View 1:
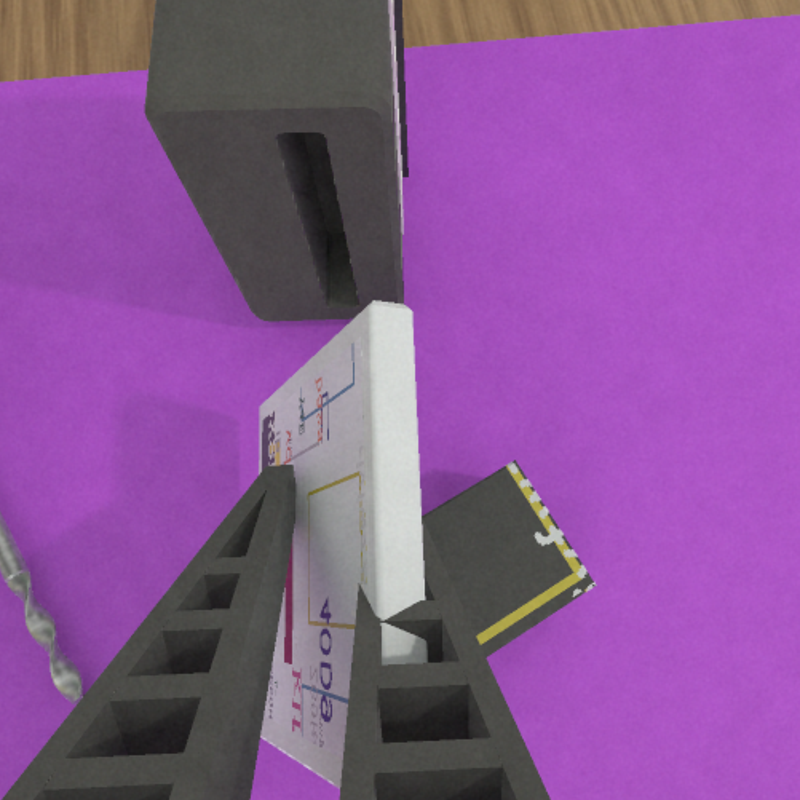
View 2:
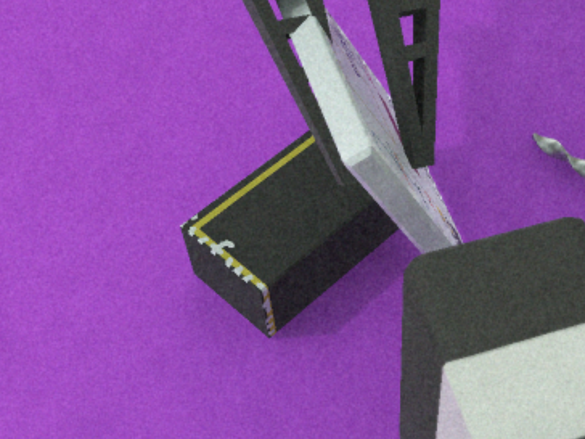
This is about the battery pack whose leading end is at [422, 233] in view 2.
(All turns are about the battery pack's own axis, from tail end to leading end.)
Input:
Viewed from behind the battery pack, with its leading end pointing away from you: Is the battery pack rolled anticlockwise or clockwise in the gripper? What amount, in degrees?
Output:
25 deg clockwise
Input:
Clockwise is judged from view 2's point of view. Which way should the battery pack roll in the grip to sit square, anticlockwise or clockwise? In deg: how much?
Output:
25 deg clockwise
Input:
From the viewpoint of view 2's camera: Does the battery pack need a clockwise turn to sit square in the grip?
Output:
yes
